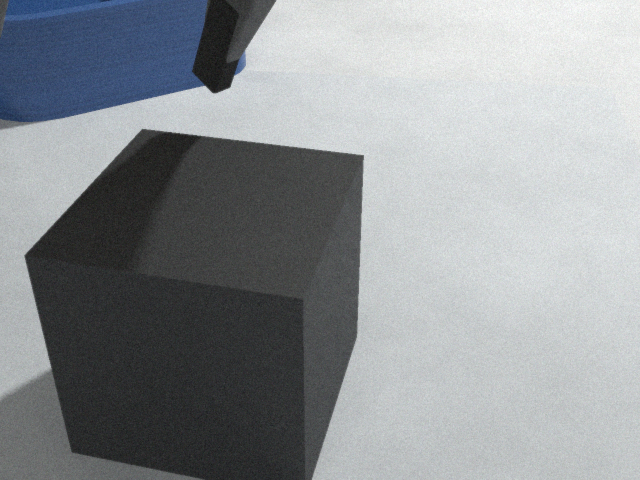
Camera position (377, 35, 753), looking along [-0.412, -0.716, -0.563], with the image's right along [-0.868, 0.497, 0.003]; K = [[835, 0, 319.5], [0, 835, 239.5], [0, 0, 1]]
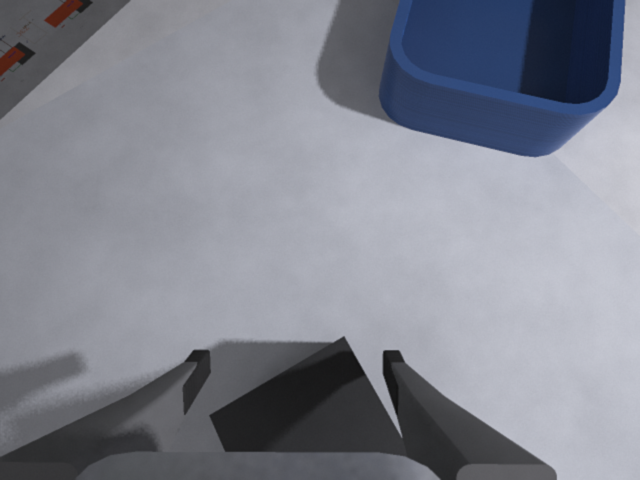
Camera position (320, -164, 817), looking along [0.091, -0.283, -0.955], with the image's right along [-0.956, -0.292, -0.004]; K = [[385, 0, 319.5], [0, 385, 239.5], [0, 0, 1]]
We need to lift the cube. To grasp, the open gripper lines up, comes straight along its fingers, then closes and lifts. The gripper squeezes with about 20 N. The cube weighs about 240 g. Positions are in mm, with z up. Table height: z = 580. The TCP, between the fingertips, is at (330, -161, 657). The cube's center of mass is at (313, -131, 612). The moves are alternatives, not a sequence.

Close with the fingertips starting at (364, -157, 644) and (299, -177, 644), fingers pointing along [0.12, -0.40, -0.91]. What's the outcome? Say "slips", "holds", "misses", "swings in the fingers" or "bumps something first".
slips

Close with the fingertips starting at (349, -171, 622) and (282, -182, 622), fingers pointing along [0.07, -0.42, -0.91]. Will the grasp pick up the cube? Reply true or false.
false

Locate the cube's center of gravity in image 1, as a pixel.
(218, 302)
